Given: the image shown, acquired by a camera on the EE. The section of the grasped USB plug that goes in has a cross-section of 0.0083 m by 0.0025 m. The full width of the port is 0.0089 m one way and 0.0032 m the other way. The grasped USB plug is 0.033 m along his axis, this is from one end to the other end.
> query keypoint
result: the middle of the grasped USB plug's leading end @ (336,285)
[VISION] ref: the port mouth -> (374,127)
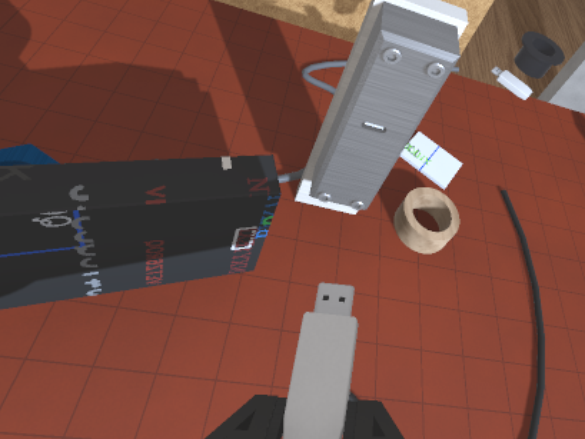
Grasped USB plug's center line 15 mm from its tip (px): (325,356)
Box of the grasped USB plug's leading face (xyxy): [319, 282, 354, 288]
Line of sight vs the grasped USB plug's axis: 74 deg
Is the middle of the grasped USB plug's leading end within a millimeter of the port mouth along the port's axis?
No
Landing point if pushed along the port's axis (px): (359,103)
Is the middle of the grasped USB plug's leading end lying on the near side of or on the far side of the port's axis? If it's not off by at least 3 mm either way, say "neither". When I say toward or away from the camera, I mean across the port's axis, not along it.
Near side
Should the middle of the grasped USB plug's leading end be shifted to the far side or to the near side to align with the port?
Far side
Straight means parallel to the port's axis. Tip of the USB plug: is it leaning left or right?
Right.
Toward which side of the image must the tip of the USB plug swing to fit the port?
Left
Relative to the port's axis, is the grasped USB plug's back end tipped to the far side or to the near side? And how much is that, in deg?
9 deg to the far side
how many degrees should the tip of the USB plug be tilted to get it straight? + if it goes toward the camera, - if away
-9°
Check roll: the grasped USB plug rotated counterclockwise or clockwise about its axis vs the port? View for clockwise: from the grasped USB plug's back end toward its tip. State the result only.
Counterclockwise
